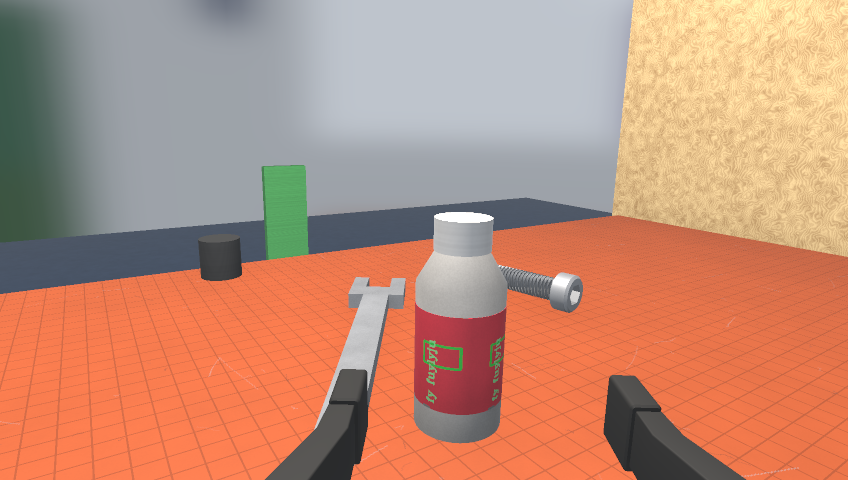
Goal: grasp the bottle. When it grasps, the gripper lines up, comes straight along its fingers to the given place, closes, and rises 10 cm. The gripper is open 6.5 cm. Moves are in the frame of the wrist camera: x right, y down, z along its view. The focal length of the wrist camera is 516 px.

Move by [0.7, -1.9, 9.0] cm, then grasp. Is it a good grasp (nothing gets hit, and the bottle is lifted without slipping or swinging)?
No.

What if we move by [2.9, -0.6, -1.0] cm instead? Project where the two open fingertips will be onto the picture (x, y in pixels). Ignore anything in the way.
[478, 389] and [735, 395]

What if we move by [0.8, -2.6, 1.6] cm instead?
[401, 297] and [614, 302]

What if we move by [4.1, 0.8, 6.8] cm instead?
[487, 367] and [648, 371]

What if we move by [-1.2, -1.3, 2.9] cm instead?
[340, 332] and [536, 337]

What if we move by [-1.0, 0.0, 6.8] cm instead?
[361, 347] and [521, 350]

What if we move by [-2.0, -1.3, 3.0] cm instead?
[318, 331] and [513, 335]
